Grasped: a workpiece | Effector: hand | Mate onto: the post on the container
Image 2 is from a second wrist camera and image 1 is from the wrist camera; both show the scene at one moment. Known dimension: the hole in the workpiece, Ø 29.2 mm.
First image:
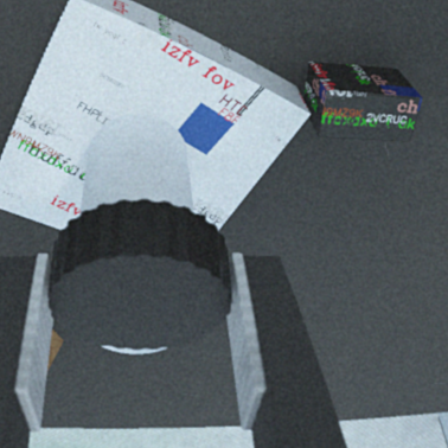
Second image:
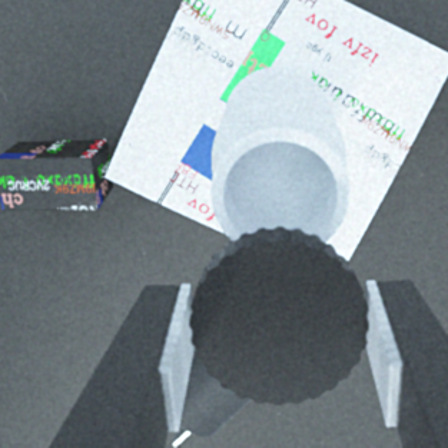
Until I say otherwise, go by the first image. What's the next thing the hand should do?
Tilt the workpiece's tail end 10° closer to the camera, pivoting on its leading end. Move the workpiece 0.8 mm left and 23.1 mm farther from the camera. Then slide it straight on.
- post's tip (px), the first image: (136, 319)
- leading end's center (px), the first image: (140, 256)
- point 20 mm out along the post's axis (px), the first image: (136, 393)
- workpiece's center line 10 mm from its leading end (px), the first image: (139, 300)
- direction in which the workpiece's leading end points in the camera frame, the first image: [-0.01, -0.85, 0.52]
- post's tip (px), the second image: (280, 196)
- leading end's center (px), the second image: (278, 306)
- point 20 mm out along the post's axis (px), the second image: (282, 236)
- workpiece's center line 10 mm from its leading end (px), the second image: (279, 323)
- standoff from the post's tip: 3.2 mm
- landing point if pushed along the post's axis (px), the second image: (278, 299)
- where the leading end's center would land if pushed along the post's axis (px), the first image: (140, 245)
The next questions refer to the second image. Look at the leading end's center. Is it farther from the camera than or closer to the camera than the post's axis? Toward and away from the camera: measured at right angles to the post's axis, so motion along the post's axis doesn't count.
farther
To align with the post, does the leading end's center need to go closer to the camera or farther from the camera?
closer
